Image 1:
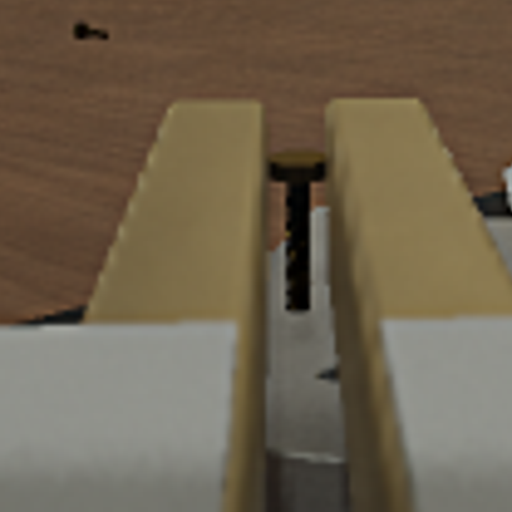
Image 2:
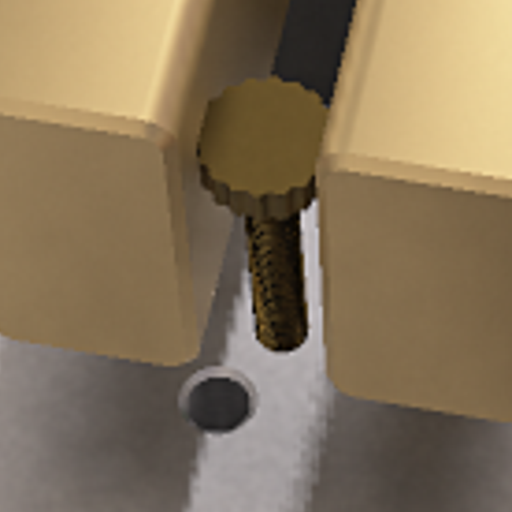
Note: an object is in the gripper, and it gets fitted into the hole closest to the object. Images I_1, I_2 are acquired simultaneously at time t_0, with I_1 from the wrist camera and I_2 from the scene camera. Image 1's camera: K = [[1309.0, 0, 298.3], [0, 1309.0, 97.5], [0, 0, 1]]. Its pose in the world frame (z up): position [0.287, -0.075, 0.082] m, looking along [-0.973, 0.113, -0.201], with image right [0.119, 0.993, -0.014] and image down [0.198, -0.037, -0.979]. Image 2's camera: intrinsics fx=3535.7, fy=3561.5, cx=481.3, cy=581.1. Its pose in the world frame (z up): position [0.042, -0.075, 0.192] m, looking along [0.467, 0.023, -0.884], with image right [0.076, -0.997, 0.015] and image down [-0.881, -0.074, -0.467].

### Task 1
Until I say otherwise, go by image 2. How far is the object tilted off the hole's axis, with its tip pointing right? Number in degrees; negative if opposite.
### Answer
1

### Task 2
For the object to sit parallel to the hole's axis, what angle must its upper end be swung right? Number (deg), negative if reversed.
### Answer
1
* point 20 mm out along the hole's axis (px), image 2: [198, 200]

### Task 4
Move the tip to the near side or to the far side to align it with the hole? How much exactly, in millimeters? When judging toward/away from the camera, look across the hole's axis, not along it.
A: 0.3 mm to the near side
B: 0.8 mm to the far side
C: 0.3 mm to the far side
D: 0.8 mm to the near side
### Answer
B

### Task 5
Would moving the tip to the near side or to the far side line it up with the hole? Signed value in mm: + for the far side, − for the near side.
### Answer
0.8
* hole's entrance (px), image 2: [218, 400]
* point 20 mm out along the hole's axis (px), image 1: [331, 210]
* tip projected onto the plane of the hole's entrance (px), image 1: [299, 374]
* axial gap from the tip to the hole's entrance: 8.1 mm
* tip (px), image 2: [282, 331]
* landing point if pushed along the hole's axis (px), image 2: [287, 407]
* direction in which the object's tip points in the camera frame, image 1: [0.00, 0.98, 0.20]
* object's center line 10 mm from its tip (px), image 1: [298, 227]
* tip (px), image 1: [298, 309]
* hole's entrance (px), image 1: [332, 372]

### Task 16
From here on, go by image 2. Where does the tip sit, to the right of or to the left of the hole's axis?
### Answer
right
